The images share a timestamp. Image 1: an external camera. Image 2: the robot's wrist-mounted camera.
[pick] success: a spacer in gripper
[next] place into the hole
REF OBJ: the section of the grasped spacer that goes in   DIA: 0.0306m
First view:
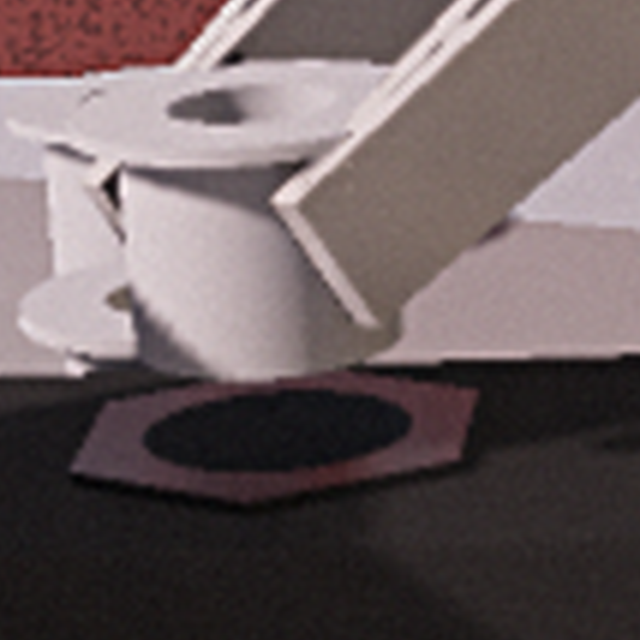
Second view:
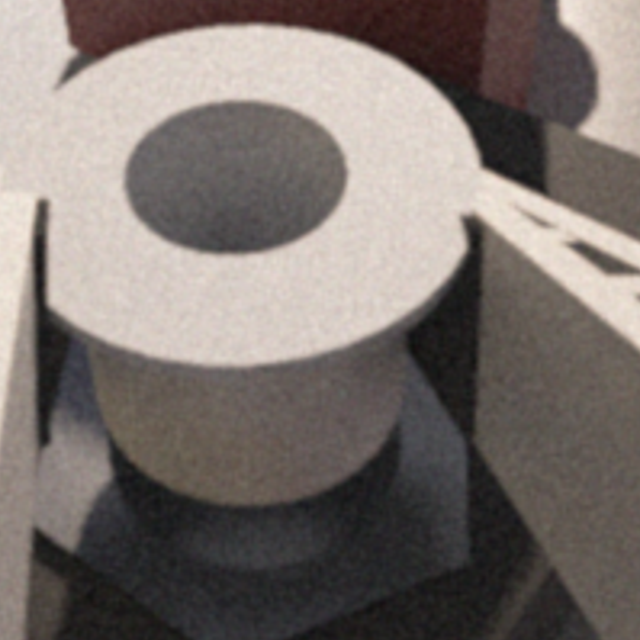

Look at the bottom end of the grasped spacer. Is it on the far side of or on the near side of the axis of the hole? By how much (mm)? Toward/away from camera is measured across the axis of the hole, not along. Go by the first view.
0.1 mm to the far side
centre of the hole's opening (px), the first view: [276, 430]
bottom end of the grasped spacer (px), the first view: [269, 340]
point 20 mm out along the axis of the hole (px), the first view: [263, 261]
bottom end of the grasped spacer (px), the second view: [248, 370]
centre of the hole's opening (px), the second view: [251, 432]
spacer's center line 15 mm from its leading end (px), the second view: [241, 270]
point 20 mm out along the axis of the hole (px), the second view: [242, 310]
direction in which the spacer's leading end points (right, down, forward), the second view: [0.11, 0.74, 0.66]
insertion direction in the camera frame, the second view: [0.12, 0.75, 0.66]
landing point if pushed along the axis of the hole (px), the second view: [253, 433]
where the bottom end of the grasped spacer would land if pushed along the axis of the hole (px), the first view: [276, 430]
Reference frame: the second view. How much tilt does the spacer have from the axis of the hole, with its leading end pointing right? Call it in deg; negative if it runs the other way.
0
